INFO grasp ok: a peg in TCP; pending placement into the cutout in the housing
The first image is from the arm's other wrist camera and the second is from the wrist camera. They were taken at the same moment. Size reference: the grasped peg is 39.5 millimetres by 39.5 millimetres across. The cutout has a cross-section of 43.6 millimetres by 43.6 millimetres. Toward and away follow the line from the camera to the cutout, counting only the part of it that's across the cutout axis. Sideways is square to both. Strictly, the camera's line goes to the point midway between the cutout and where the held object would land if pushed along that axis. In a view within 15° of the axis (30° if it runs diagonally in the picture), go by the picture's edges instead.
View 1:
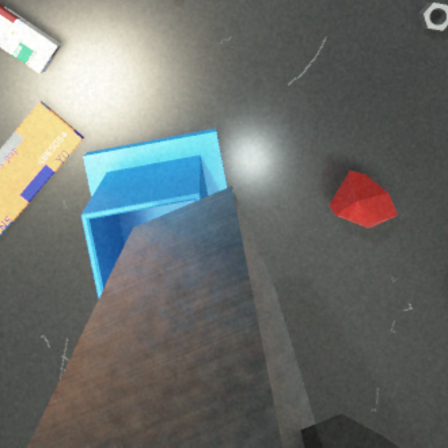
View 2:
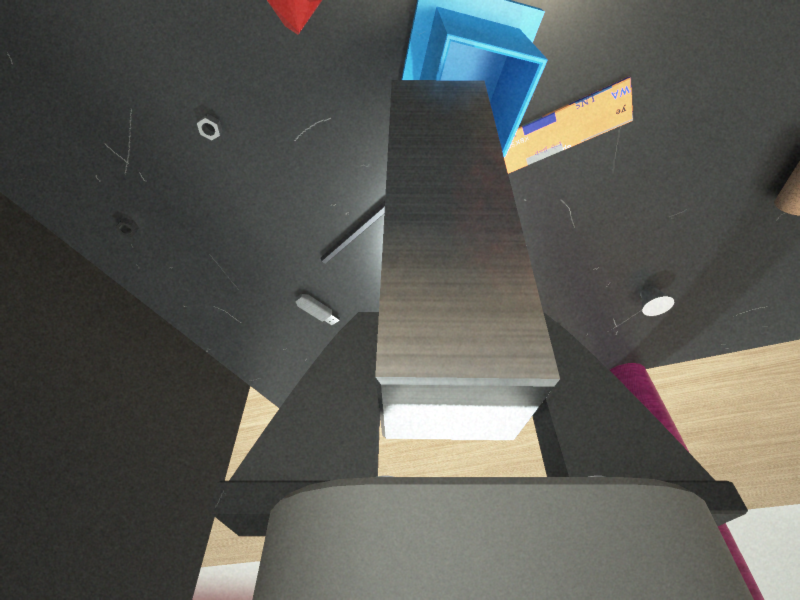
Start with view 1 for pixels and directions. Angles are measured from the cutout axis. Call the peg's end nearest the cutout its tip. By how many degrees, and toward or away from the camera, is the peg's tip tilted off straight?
6 degrees, away from the camera.
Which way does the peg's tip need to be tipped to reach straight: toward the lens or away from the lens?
Toward the lens, by 6°.
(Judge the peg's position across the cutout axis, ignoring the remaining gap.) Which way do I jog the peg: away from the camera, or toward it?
away
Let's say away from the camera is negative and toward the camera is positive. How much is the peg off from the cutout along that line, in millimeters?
+13.7 mm
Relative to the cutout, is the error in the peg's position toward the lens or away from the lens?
Toward the lens
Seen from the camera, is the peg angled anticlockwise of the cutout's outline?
Yes
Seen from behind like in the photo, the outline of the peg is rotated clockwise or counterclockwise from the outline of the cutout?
counterclockwise
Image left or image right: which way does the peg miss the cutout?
Image right
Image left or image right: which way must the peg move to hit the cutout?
Image left
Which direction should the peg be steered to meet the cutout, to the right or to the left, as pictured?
It should be steered to the left.
